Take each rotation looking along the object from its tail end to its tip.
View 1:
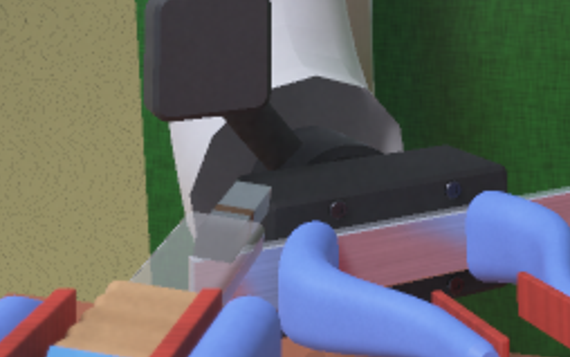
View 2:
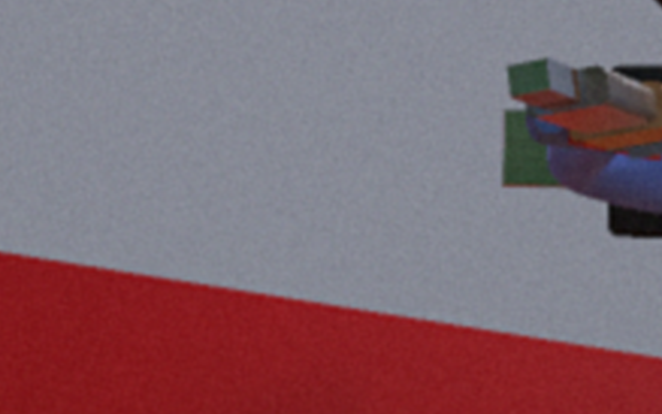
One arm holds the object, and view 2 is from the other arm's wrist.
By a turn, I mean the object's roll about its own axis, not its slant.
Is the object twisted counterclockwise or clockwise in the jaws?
clockwise
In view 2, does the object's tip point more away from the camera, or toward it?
toward
